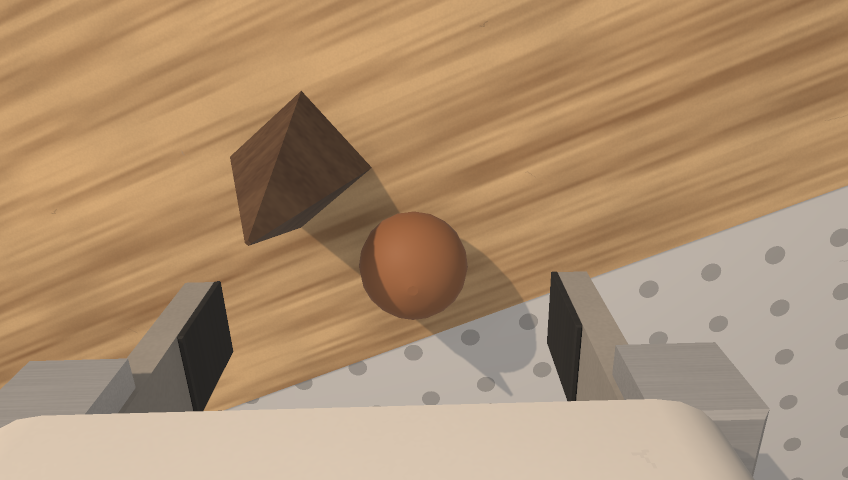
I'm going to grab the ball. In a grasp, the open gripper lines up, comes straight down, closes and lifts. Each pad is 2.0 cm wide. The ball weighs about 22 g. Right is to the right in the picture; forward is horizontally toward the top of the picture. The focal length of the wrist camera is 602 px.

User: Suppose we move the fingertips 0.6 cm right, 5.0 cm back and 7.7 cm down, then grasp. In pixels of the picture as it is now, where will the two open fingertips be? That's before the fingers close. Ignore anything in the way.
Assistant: (317, 327) and (515, 321)

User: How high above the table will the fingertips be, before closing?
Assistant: 2.7 cm

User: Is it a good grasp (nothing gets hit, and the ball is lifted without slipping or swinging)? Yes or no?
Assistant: No

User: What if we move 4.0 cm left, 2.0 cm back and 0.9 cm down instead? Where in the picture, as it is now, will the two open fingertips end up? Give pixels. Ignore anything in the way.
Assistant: (97, 365) and (385, 357)
